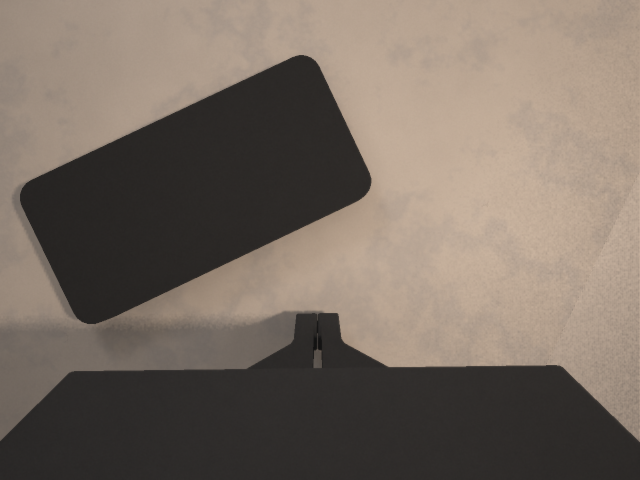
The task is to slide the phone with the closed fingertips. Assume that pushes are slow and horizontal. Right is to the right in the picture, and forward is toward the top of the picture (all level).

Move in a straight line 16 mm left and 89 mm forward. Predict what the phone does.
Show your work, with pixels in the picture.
The push goes from (317, 319) to (285, 143).
In the picture, it goes mostly up.
The center of mass is at (200, 191).
The push's line passes right of the center of mass.
Pushing up, right of the center of mass, turns it counterclockwise.
Answer: It slides, and turns counterclockwise by about 30° (seen from above).
